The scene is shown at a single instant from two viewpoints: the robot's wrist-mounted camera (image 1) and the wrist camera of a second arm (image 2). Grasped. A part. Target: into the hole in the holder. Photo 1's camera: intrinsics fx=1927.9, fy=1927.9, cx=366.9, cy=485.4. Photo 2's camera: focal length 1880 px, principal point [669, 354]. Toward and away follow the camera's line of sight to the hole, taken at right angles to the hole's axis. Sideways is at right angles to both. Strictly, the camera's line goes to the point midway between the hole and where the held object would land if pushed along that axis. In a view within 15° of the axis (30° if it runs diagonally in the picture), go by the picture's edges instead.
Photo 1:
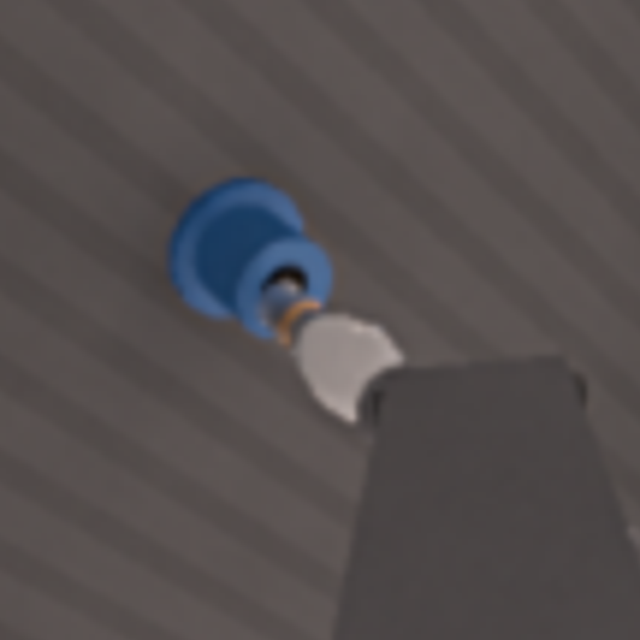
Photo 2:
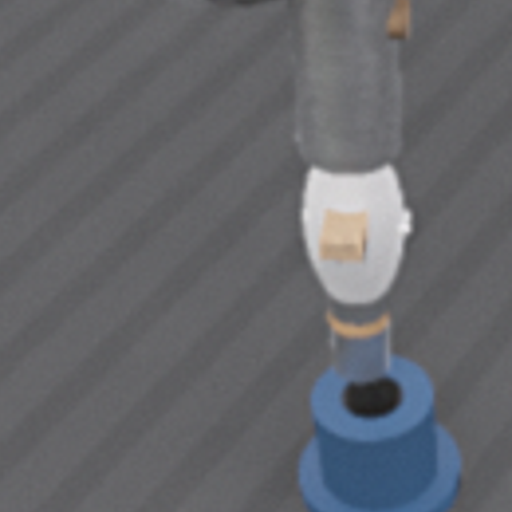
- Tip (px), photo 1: [278, 305]
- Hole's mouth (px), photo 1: [284, 289]
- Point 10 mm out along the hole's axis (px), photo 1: [335, 331]
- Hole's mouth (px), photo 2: [372, 396]
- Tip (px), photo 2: [361, 365]
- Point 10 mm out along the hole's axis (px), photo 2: [363, 313]
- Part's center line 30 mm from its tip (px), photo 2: [346, 75]
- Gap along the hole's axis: 2.2 mm
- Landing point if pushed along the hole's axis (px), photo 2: [363, 382]
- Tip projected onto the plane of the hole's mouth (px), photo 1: [268, 296]
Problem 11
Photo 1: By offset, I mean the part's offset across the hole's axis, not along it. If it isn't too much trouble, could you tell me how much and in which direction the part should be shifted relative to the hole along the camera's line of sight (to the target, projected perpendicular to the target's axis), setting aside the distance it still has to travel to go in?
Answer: 1.0 mm away from the camera
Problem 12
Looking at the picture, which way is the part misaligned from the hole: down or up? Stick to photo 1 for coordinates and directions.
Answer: Down
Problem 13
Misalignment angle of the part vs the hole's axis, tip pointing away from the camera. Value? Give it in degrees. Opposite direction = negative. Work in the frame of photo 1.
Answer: 4
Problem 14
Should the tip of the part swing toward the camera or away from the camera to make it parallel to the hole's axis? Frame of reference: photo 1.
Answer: Toward
